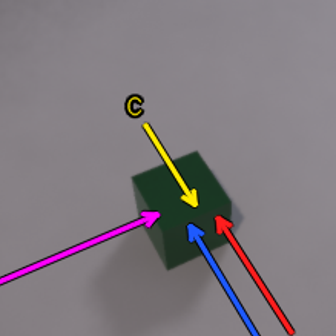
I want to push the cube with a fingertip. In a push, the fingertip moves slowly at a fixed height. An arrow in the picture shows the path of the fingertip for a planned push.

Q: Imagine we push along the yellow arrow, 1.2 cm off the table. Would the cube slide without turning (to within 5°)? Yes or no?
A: No
